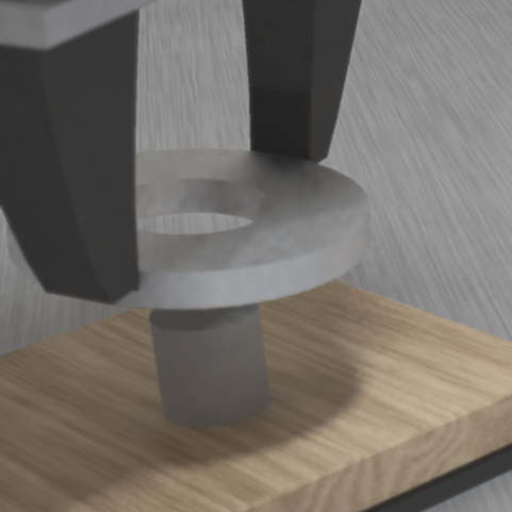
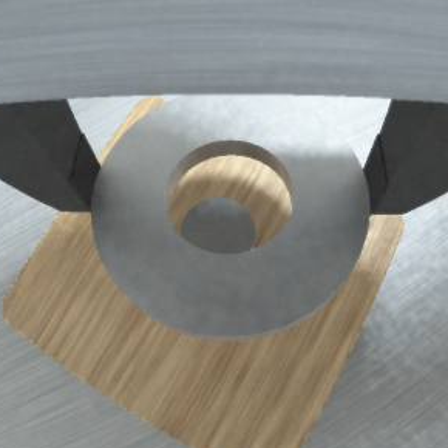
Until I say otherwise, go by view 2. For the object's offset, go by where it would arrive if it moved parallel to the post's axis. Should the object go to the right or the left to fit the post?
It should go to the left.
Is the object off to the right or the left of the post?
It's off to the right.
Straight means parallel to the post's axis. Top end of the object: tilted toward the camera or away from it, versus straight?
Away
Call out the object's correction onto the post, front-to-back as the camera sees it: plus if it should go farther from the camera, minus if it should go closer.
-1 mm
